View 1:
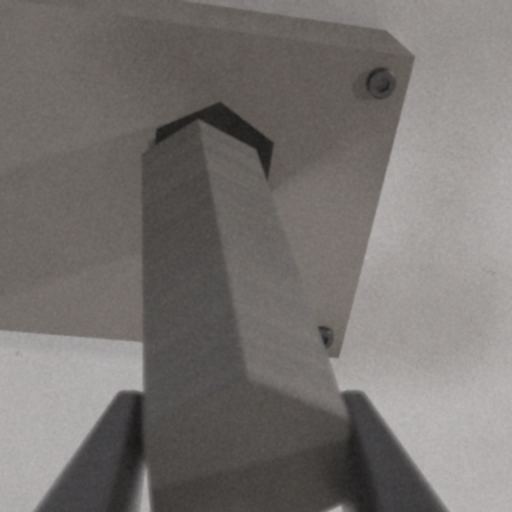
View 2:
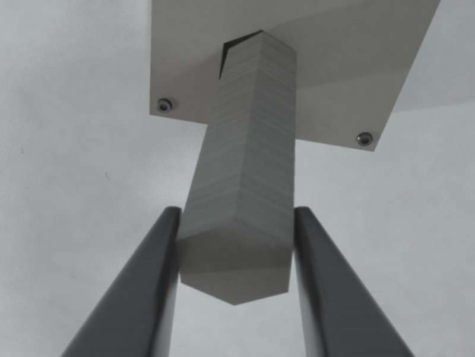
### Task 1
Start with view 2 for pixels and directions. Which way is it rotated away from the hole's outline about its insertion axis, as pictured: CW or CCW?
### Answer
CCW
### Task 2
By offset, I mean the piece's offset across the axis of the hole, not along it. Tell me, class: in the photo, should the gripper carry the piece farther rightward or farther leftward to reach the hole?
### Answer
It should carry it farther leftward.
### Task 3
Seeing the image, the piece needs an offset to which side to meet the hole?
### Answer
The left
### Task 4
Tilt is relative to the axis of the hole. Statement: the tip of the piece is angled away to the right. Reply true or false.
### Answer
true
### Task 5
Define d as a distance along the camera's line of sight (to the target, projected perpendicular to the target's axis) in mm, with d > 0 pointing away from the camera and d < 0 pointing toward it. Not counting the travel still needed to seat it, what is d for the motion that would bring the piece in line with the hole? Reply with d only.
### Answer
1.7
